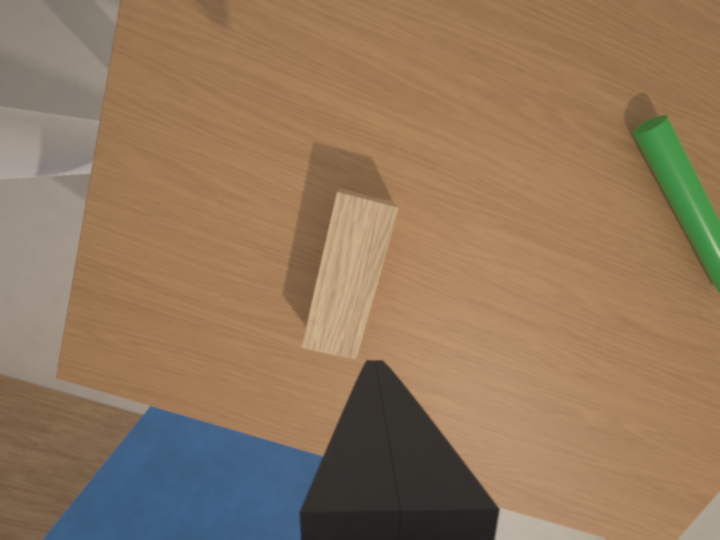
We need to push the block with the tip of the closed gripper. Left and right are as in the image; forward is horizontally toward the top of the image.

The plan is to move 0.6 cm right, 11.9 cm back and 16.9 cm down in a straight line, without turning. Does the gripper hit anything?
No
